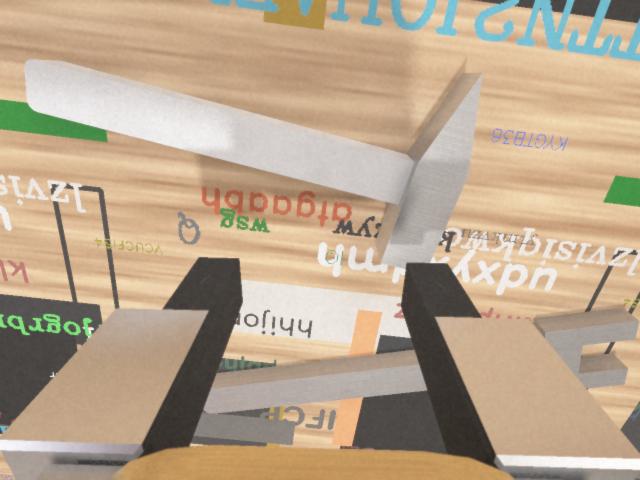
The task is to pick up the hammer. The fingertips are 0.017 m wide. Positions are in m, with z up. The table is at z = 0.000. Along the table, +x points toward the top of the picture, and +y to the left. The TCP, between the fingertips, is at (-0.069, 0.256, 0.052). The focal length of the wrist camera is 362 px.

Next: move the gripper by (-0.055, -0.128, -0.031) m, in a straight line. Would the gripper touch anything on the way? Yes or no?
No

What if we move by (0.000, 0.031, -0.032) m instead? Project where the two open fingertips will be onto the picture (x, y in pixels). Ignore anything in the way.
(185, 239) and (314, 242)

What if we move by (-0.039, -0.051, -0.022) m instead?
(375, 329) and (500, 333)

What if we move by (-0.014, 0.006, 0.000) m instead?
(229, 310) and (382, 314)
